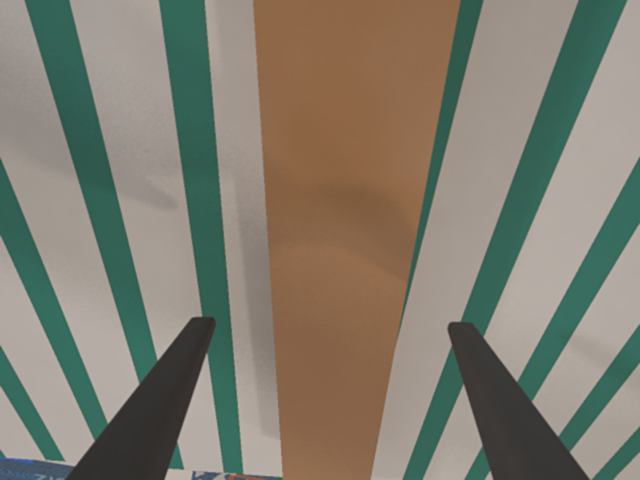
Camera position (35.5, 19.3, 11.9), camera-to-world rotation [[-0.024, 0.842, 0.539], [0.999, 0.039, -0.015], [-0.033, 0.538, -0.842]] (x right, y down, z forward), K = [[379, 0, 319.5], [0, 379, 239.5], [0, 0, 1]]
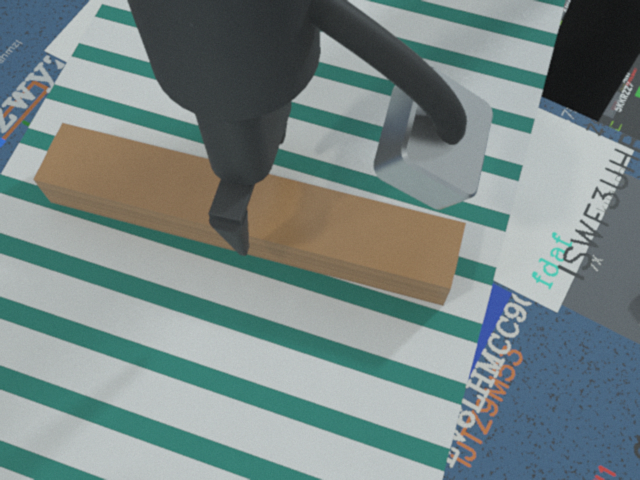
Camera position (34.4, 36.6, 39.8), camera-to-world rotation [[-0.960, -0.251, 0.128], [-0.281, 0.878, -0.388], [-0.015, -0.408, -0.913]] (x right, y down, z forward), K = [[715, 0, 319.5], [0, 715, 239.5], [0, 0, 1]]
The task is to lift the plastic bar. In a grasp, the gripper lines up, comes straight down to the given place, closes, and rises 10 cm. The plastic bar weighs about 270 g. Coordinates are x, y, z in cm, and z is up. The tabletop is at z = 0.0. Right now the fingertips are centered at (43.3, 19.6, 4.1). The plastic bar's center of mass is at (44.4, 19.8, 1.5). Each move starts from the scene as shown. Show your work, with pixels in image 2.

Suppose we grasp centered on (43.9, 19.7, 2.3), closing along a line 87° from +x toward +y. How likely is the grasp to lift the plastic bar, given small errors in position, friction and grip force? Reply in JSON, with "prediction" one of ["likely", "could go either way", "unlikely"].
Open fingertips: (234, 255) and (275, 160)
Their height above the table: 2.3 cm
Way in: clear.
The fingers overlap it by 0.6 cm from their tips.
Width at the pads: 4.0 cm
Once gripped, the pads press on it head-on.
Weight: about 270 g
Center of mass: (248, 211), 0.6 cm horizontally from the middle of where it's gripped
The pads can hold that.
Answer: {"prediction": "likely"}

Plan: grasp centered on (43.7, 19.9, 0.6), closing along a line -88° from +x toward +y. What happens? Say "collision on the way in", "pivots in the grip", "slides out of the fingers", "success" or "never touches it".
Open fingertips: (244, 272) and (275, 177)
Their height above the table: 0.6 cm
Way in: clear.
The fingers overlap it by 2.3 cm from their tips.
Width at the pads: 4.0 cm
Once gripped, the pads press on it head-on.
Weight: about 270 g
Center of mass: (248, 211), 0.8 cm horizontally from the middle of where it's gripped
The pads can hold that.
Answer: success
